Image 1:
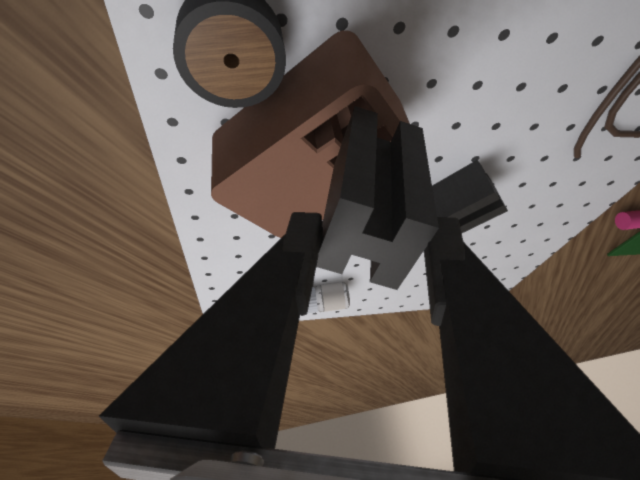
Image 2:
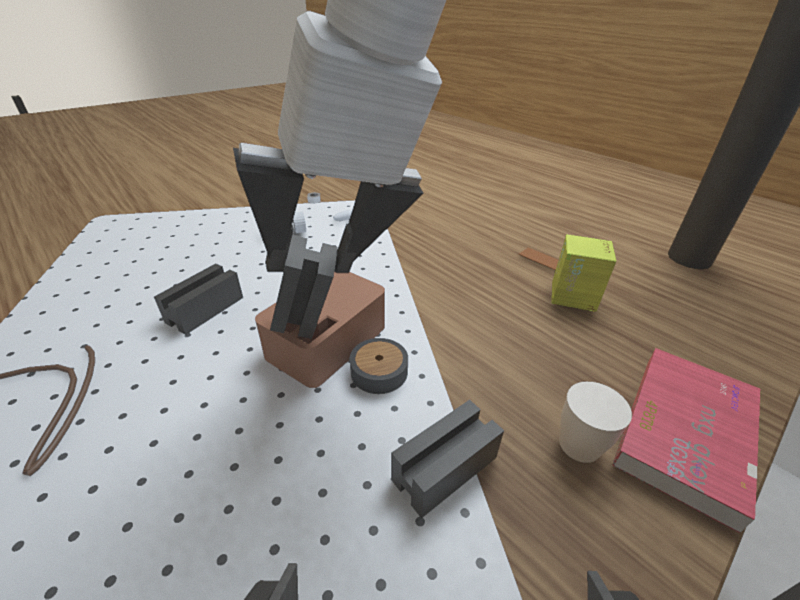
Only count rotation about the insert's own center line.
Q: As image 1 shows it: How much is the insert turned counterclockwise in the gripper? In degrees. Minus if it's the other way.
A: -19
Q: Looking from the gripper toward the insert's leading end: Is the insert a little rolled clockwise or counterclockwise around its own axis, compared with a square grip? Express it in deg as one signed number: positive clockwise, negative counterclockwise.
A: 19
